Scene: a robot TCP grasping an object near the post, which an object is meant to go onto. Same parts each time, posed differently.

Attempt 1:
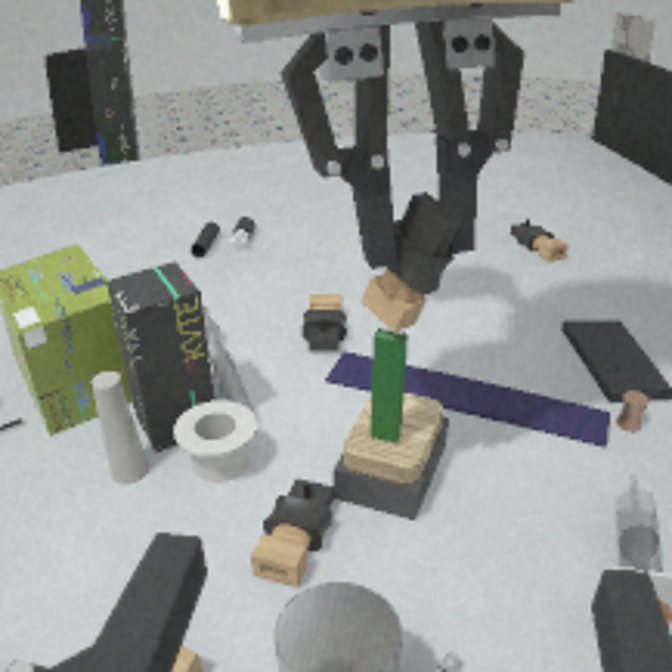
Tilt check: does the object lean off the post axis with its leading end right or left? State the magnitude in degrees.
18 degrees left
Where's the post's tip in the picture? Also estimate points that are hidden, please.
(391, 332)

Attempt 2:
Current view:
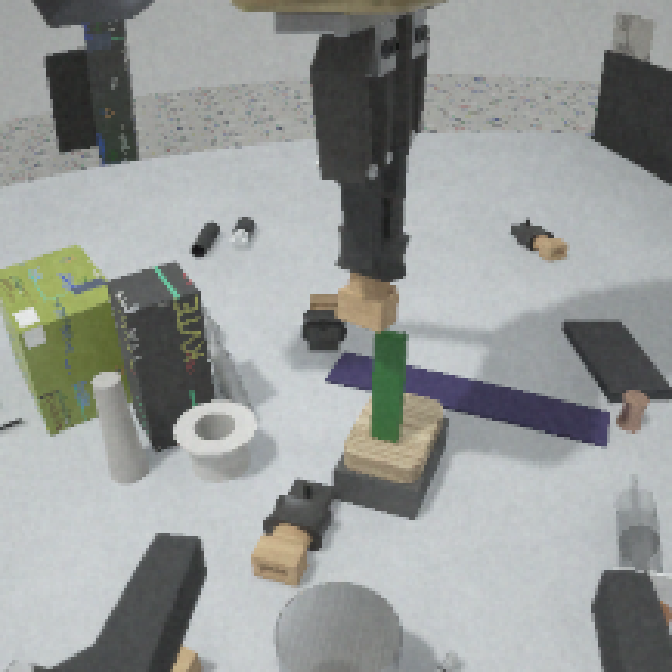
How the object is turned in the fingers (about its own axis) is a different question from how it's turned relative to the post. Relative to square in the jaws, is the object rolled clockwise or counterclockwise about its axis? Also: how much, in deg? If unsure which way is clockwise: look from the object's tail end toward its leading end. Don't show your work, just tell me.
14 degrees clockwise
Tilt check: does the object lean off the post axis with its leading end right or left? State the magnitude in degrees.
3 degrees left
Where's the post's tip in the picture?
(391, 332)

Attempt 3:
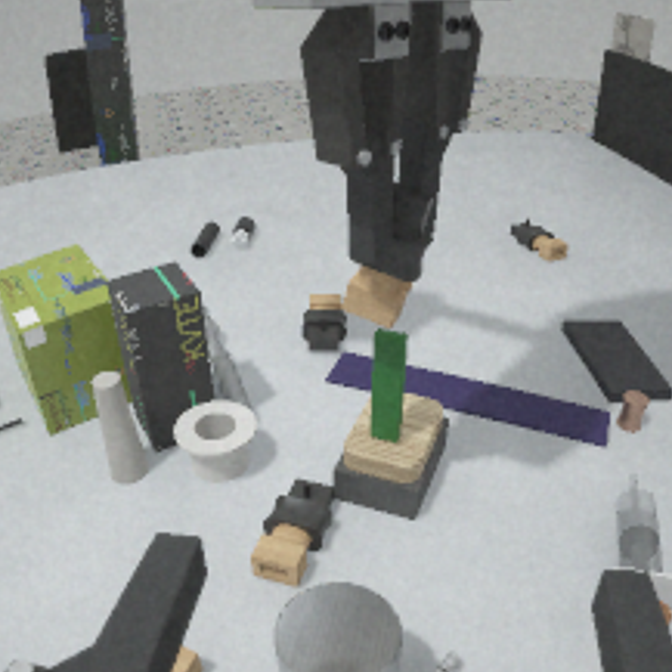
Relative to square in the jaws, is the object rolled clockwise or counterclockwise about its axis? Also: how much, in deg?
17 degrees counterclockwise
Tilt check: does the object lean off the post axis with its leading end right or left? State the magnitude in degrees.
12 degrees left
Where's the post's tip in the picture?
(391, 332)

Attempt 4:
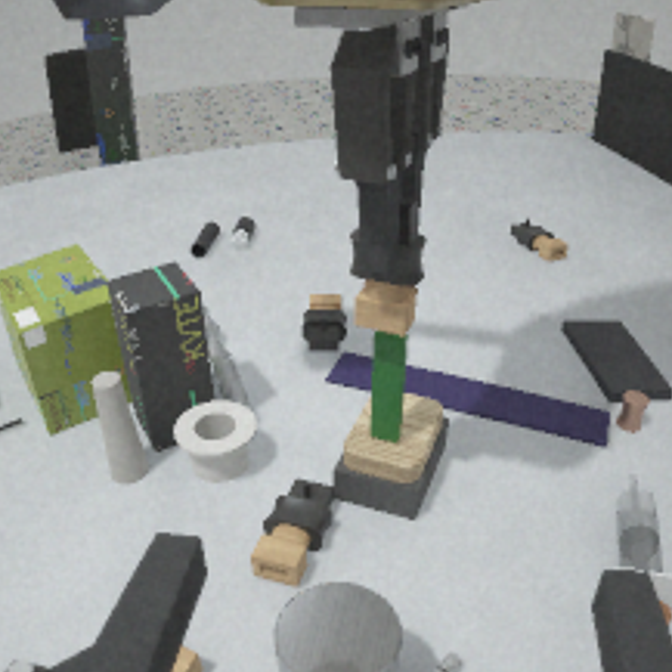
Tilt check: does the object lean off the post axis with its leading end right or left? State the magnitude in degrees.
0 degrees
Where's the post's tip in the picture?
(391, 332)

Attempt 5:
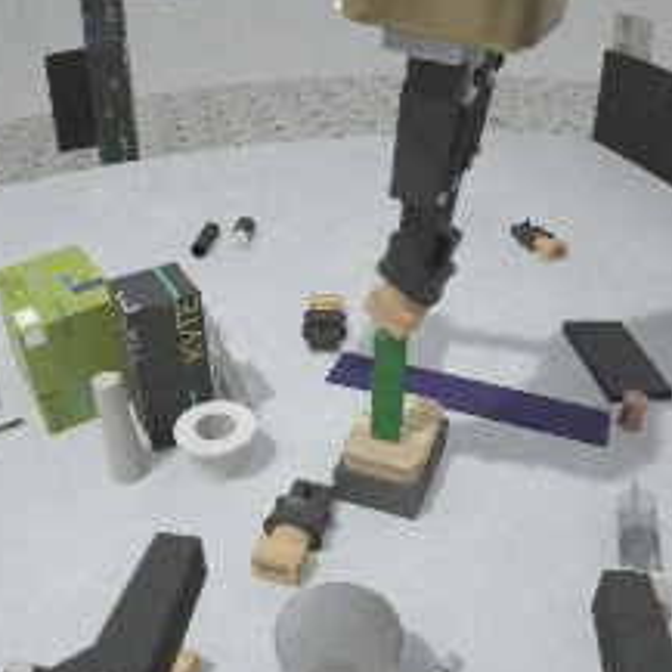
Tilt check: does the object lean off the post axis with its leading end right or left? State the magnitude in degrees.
17 degrees left
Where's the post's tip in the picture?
(391, 332)
